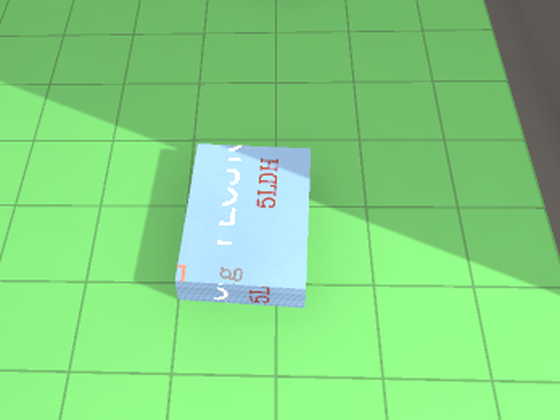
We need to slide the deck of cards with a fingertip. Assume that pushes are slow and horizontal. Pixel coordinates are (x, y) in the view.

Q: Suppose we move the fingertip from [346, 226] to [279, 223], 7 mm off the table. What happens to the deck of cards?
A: It slides along with almost no turn.
